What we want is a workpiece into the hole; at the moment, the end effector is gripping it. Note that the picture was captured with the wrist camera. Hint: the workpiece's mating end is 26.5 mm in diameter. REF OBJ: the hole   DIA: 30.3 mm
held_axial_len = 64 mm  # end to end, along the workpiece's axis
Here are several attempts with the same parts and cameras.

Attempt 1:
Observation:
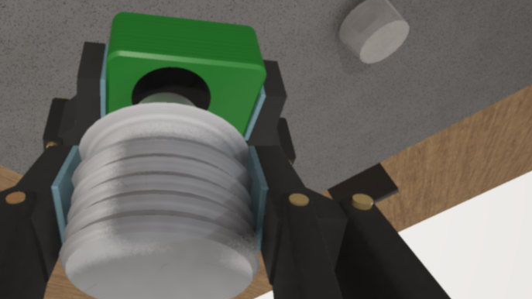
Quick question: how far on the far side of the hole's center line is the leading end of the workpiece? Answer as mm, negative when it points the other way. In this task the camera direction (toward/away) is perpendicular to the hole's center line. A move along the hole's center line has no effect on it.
2.9
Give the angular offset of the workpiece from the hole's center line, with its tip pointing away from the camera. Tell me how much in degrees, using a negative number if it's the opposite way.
-0.8
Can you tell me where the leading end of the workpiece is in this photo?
(166,117)
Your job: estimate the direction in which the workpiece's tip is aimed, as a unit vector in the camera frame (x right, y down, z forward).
[0.02, -0.79, 0.62]
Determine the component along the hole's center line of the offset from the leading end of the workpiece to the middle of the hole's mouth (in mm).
6.3

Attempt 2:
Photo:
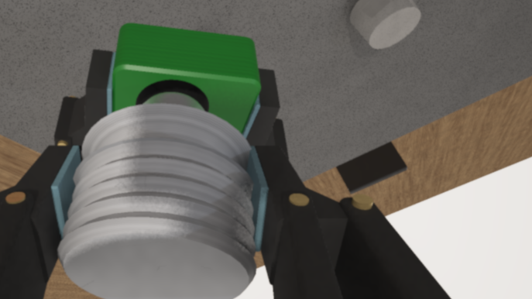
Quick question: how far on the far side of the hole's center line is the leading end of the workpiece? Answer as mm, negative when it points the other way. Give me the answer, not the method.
-8.7
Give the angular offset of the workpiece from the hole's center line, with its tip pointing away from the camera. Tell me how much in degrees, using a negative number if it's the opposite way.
2.9
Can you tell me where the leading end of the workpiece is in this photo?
(172,116)
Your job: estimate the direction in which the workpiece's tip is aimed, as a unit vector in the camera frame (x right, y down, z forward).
[0.07, -0.79, 0.61]
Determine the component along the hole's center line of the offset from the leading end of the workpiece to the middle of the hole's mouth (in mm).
13.0
